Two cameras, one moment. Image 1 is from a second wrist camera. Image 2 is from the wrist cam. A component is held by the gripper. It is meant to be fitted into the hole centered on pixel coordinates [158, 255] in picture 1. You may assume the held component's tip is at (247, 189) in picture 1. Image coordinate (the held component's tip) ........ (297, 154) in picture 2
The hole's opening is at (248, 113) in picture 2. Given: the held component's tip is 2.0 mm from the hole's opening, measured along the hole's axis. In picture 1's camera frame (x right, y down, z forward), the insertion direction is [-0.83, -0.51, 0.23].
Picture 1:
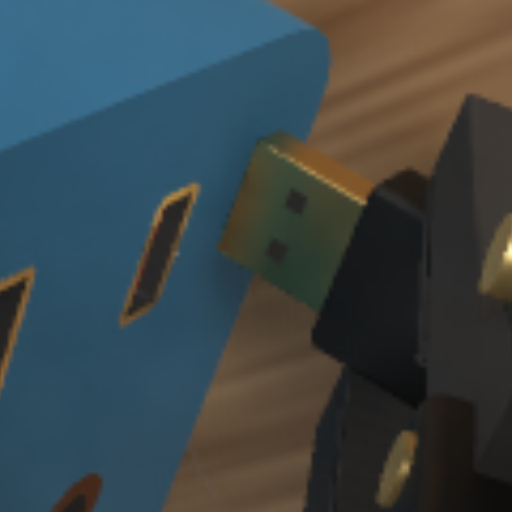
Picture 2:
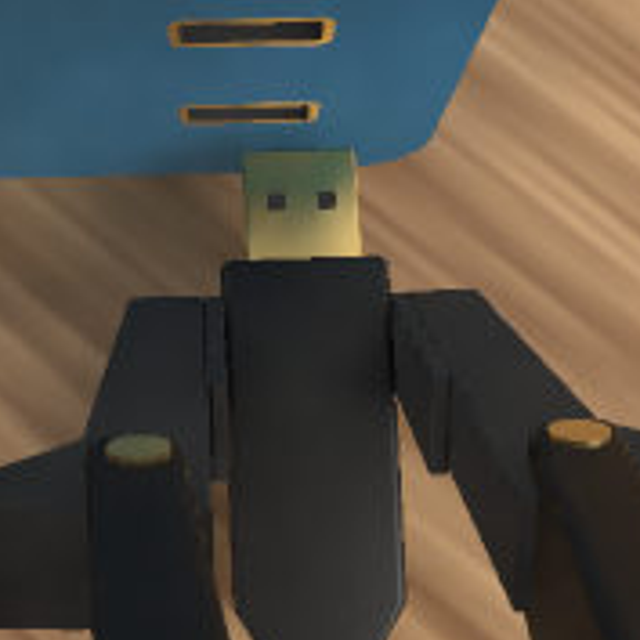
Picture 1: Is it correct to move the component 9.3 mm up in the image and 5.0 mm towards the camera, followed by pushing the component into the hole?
Not yet. That move goes the wrong way. Move the component 9.3 mm down in the image and 5.0 mm towards the camera. Then push it straight in.
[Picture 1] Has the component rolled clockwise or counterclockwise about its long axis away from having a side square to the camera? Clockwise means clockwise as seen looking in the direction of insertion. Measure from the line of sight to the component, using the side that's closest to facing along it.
Counterclockwise
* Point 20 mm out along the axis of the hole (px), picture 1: (343, 373)
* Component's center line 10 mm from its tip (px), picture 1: (337, 243)
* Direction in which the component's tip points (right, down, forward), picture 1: [-0.84, -0.50, 0.24]
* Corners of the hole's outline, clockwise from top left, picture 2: (187, 108), (310, 105), (308, 118), (189, 121)
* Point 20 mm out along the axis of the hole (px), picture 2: (254, 307)
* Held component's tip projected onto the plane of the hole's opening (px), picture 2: (296, 136)
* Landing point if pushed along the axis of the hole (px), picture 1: (229, 178)
